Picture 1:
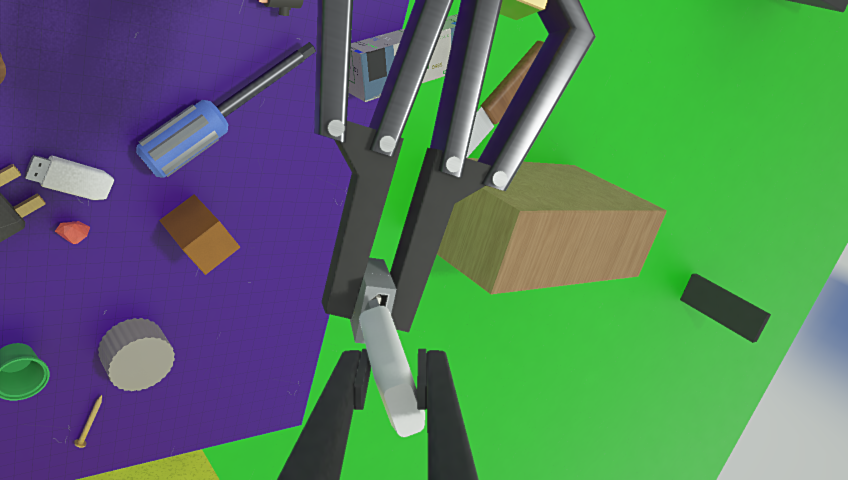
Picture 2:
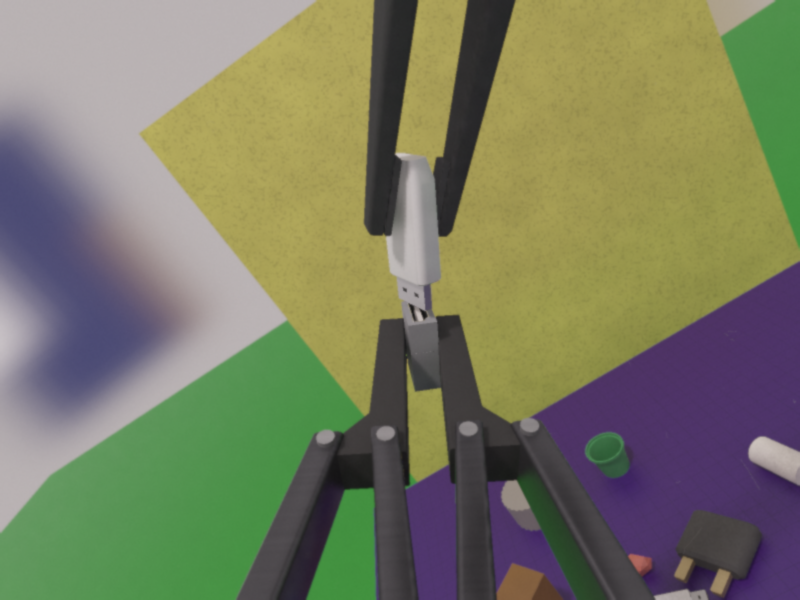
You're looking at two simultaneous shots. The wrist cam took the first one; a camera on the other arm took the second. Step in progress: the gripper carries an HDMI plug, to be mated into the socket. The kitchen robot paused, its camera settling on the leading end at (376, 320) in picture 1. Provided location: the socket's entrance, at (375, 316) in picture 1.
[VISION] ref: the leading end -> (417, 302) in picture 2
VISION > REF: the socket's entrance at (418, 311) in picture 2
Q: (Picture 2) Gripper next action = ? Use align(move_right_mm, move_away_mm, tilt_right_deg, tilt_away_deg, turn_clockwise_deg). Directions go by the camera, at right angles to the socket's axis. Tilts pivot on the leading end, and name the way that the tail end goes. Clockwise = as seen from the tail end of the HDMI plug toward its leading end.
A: align(0.0, 0.0, 0, 0, 29)
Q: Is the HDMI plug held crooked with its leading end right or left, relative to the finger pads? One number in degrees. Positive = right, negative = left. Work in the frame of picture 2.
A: 12
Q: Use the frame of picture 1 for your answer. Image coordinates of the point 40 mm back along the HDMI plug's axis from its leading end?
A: (400, 398)
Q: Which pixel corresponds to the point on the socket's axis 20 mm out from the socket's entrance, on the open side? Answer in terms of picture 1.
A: (385, 349)
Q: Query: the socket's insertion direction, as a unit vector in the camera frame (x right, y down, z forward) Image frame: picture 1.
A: [-0.20, -0.35, 0.92]
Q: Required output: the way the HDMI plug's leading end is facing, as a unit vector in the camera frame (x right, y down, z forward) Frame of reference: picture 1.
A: [-0.20, -0.35, 0.92]
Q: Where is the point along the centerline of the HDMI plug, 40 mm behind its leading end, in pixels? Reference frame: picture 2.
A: (406, 175)
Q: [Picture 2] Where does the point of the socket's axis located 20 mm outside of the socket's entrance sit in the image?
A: (413, 251)
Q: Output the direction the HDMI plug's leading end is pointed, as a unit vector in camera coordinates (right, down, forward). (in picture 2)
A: [0.09, 0.90, 0.43]
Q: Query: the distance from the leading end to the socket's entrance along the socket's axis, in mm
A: 3 mm
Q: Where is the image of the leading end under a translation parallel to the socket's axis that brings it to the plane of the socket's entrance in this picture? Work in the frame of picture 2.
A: (418, 311)
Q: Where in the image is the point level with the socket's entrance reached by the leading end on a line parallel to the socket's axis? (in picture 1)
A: (375, 316)
